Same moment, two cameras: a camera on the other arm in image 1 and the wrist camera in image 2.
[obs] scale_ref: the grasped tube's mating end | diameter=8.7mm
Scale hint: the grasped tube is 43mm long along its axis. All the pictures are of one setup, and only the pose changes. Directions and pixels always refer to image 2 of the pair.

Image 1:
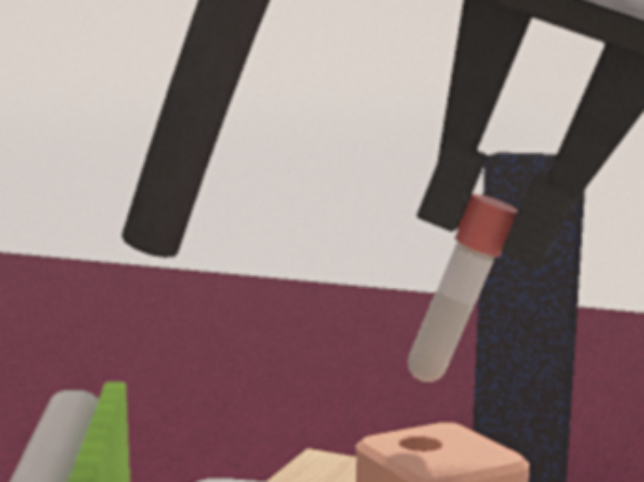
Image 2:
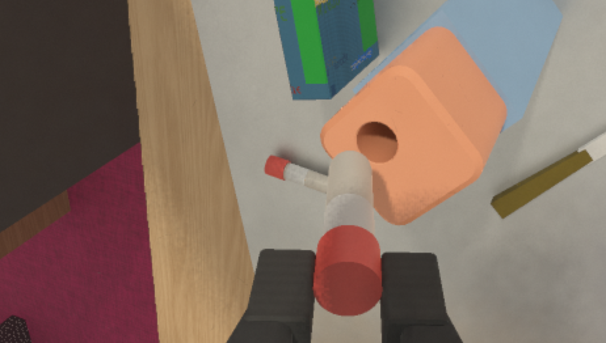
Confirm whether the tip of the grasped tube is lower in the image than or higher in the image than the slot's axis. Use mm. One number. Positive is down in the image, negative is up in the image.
-2
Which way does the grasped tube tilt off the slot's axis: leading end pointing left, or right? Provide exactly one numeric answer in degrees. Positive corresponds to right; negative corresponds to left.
-20
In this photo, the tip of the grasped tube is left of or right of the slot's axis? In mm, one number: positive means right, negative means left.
-1
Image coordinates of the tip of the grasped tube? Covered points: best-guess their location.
(350, 162)

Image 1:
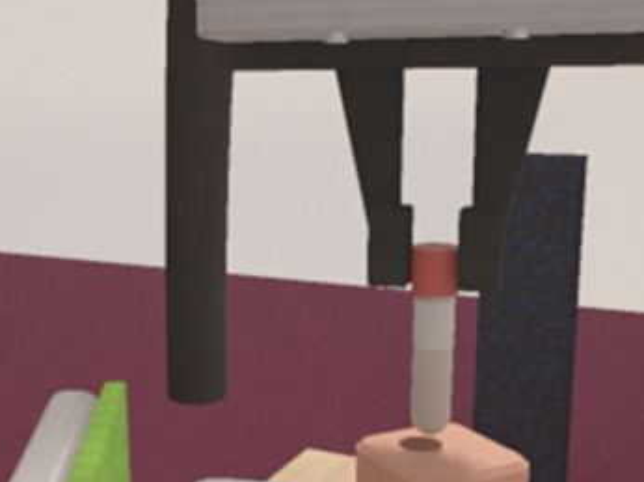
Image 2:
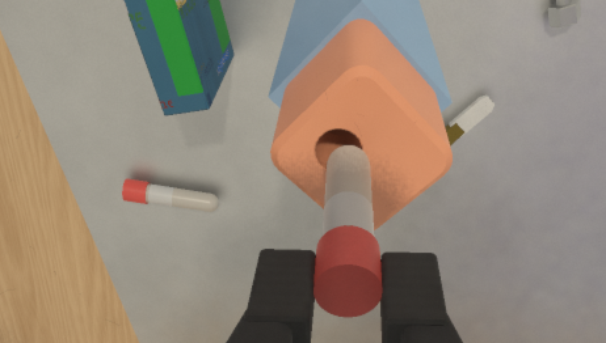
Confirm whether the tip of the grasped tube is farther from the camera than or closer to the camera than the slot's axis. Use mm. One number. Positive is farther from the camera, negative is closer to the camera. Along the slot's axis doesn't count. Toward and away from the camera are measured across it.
0
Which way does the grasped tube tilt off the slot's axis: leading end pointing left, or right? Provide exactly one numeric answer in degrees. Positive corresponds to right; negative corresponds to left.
0
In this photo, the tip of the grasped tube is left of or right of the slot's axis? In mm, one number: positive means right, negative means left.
2
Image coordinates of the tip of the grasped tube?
(348, 157)
